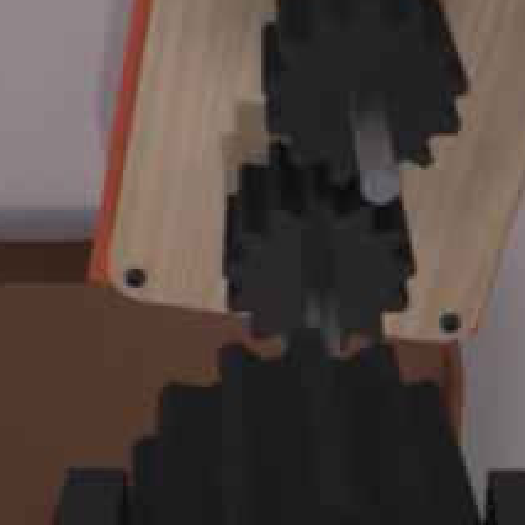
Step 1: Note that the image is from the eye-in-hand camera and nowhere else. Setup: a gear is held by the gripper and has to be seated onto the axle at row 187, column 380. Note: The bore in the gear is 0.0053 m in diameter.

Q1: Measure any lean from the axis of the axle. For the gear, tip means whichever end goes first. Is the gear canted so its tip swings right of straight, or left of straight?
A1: Left
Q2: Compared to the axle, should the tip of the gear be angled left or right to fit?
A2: Right.
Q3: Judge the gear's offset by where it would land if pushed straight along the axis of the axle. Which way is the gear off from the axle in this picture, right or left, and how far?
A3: Left, 12.9 mm
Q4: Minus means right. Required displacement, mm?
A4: -12.9 mm
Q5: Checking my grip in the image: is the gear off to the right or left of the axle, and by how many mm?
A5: Left, 12.9 mm
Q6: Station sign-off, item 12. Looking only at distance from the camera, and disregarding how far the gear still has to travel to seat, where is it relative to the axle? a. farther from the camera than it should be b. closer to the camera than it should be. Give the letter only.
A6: a
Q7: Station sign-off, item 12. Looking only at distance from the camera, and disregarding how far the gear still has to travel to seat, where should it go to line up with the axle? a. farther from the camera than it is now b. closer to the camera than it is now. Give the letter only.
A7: b
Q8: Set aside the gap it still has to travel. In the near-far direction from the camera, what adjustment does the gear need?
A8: Move it nearer the camera.
